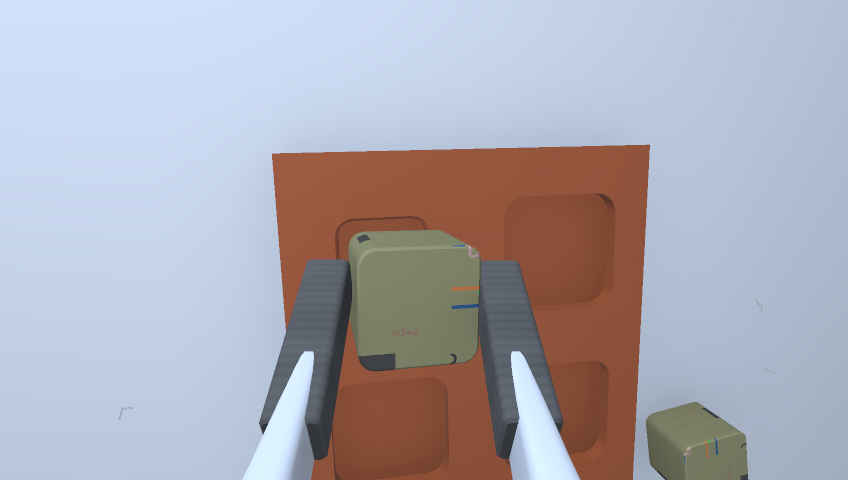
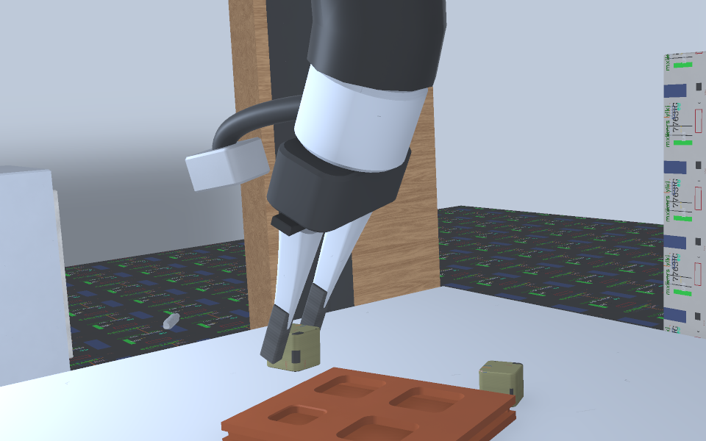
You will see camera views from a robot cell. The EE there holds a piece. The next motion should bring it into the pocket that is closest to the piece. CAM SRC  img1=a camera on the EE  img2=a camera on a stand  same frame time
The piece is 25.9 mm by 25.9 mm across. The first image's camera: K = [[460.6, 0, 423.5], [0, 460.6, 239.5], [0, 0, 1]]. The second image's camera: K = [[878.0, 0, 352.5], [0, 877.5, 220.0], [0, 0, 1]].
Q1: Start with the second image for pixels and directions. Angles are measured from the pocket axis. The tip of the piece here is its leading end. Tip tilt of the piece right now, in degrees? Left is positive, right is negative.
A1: +3°
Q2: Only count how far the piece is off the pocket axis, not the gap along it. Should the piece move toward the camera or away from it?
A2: toward
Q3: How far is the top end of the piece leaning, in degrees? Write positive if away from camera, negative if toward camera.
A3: +3°
